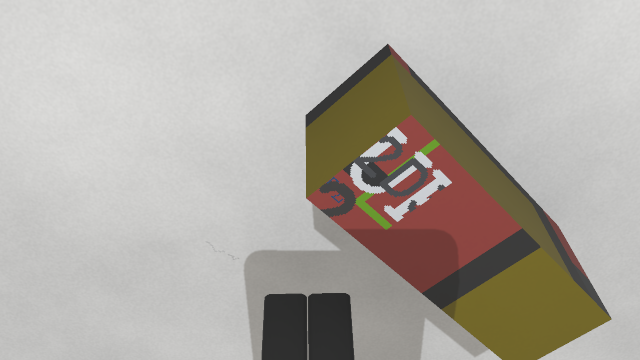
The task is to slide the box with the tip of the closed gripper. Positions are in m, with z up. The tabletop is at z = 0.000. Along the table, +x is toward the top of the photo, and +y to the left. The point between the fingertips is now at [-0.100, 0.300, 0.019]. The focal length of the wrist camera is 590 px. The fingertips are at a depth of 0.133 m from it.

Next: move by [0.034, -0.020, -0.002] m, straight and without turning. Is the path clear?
No

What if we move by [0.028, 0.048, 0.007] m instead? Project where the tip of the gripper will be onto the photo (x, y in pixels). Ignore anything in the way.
[47, 239]
